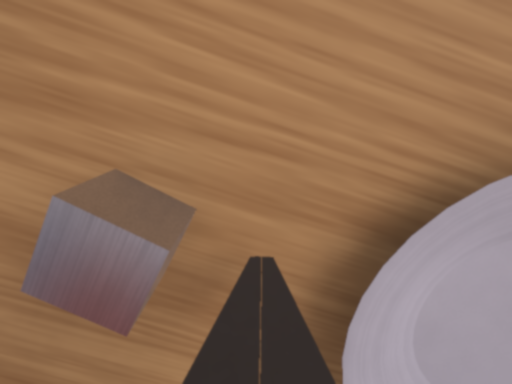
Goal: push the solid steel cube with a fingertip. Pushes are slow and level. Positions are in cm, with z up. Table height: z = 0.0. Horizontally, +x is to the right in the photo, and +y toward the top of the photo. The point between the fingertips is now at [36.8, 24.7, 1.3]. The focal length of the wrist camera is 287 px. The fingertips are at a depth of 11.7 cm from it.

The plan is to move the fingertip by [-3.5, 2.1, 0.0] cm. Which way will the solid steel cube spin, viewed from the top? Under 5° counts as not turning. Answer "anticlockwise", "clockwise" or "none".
anticlockwise
